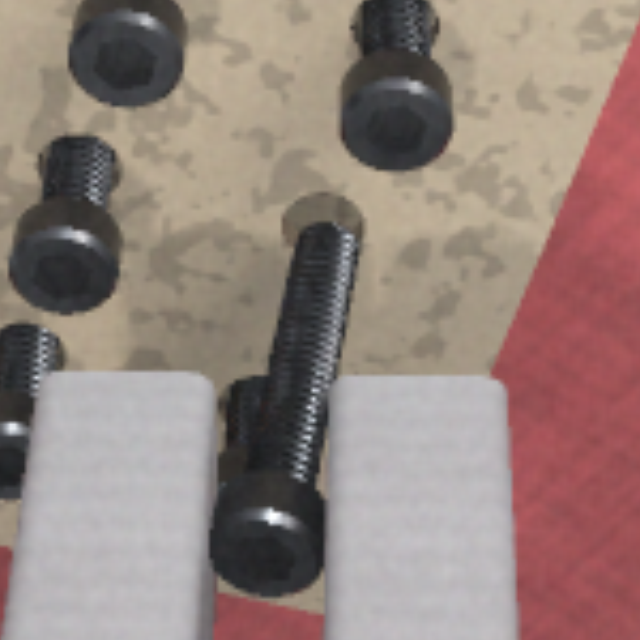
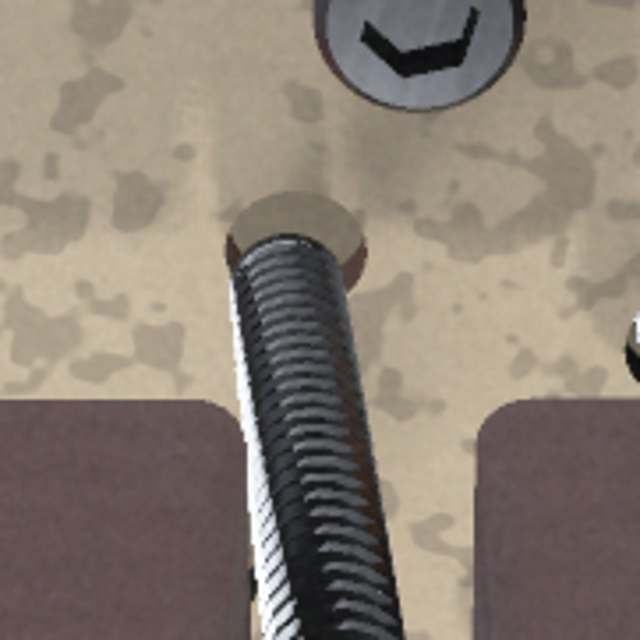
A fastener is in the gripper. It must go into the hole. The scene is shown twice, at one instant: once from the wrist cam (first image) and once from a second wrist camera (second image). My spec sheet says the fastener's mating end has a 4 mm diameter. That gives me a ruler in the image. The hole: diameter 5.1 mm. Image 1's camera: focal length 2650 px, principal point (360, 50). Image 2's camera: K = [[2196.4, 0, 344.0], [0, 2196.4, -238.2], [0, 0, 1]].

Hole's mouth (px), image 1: (323, 226)
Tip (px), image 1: (327, 246)
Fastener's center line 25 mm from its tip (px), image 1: (266, 546)
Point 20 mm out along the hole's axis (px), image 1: (316, 455)
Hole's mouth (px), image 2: (296, 252)
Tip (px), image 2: (285, 279)
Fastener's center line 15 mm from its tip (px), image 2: (326, 580)
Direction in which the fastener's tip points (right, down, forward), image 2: [-0.10, -0.35, 0.93]
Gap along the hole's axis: 1.8 mm
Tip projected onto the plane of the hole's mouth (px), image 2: (287, 249)
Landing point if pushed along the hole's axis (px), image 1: (328, 227)
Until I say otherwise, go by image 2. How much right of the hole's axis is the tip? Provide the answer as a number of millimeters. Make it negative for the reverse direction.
-0.3
